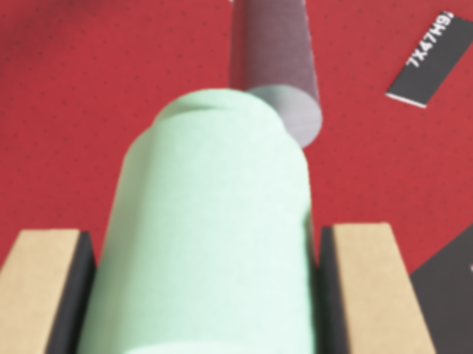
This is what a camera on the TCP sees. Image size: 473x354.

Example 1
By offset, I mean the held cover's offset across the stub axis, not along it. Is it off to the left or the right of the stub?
left
